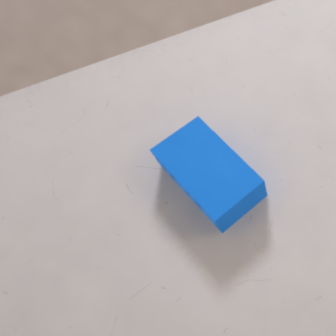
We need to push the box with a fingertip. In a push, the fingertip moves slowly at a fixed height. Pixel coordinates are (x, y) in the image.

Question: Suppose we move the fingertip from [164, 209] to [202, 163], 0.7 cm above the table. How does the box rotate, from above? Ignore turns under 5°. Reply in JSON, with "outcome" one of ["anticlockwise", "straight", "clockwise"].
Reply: {"outcome": "clockwise"}
